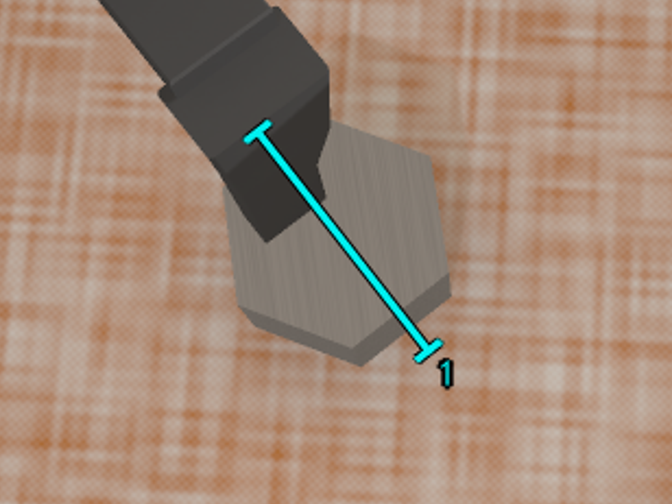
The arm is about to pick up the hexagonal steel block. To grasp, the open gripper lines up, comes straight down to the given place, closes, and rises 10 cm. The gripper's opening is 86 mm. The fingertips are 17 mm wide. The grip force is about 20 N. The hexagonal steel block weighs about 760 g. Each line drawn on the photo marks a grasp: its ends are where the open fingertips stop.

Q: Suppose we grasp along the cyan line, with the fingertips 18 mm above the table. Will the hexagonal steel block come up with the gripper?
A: Yes
